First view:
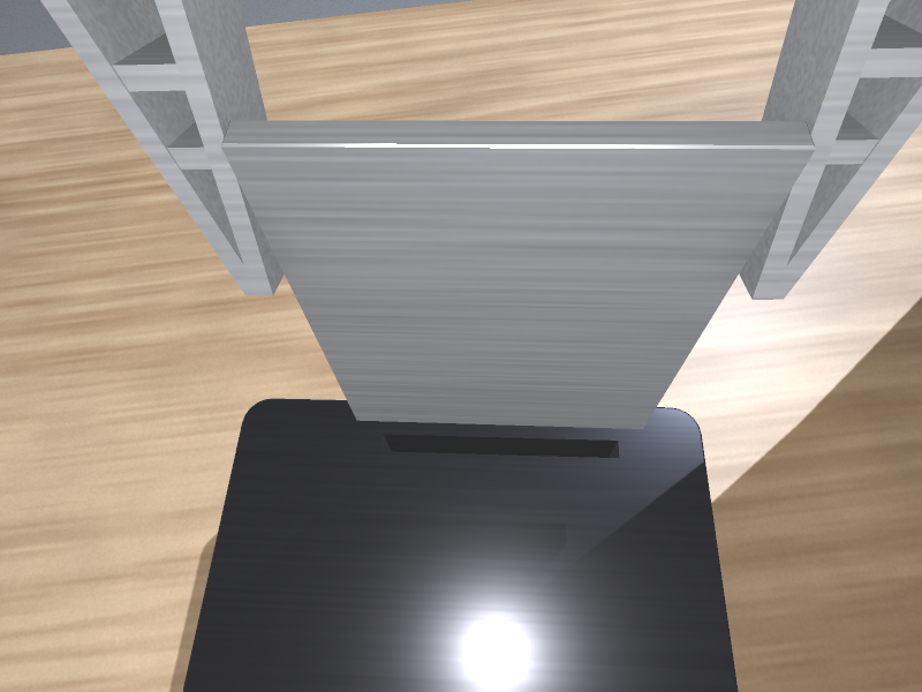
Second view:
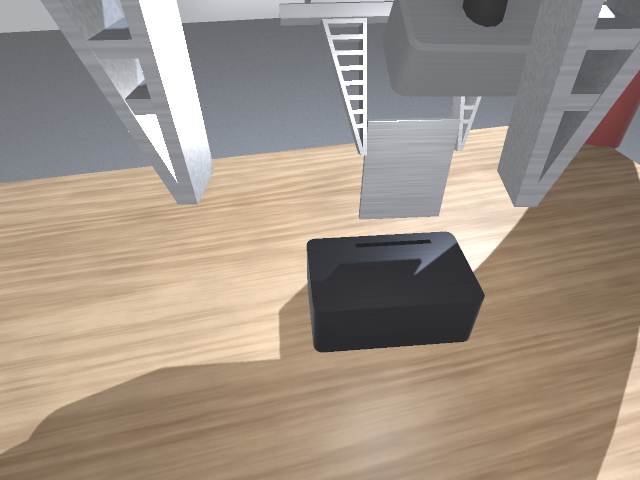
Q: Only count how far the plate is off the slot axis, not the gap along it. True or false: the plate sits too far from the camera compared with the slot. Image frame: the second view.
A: False
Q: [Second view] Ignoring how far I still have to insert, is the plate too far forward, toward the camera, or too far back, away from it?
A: It's too far forward.
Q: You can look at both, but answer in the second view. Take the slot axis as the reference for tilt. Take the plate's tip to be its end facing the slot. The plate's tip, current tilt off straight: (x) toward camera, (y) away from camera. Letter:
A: x
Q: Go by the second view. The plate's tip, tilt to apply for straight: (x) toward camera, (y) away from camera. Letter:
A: y
